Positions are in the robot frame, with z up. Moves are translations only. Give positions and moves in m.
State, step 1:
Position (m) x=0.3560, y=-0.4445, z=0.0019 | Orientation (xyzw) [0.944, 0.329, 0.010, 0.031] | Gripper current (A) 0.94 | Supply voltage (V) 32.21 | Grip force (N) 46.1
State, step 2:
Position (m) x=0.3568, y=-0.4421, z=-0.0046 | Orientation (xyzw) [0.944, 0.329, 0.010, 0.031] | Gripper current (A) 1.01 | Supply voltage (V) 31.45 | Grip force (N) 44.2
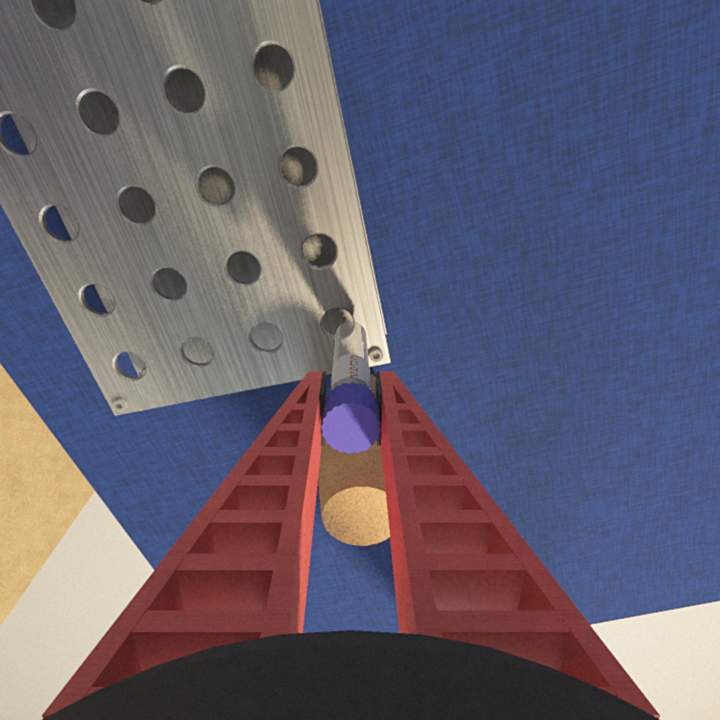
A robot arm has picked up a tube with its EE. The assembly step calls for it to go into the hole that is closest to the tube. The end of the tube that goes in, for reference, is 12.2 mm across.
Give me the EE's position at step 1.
x=0.3560, y=-0.4445, z=0.0019
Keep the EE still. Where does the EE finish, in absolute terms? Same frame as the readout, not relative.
x=0.3568, y=-0.4421, z=-0.0046
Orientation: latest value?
[0.944, 0.329, 0.010, 0.031]
